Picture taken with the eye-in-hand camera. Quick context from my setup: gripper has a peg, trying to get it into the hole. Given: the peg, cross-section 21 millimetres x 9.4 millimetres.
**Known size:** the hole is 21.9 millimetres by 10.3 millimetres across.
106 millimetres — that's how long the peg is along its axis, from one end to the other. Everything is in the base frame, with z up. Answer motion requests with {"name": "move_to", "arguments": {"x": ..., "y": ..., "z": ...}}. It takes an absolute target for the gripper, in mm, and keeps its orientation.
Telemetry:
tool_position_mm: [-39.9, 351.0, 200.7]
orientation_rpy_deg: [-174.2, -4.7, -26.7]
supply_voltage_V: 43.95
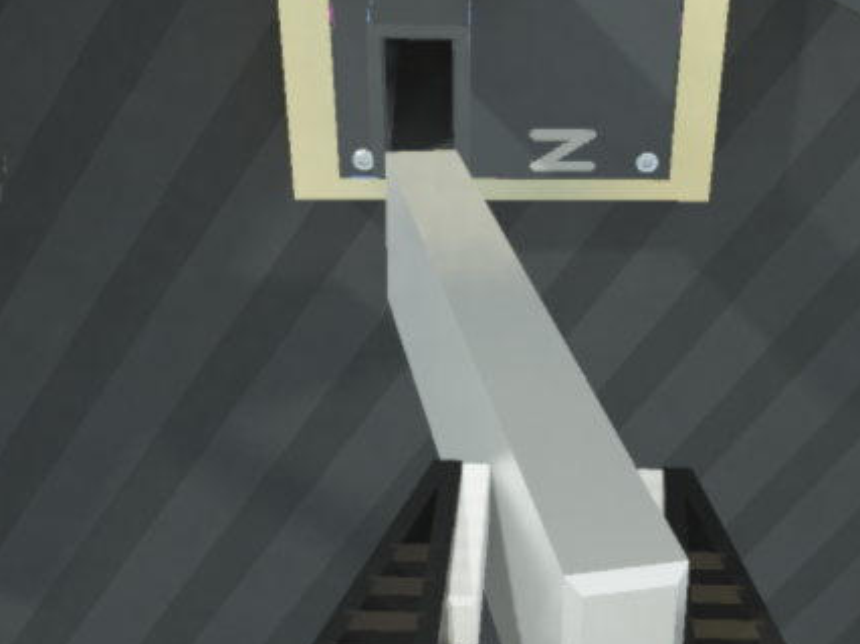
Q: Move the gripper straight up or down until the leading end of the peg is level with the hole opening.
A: {"name": "move_to", "arguments": {"x": -39.9, "y": 351.0, "z": 166.4}}
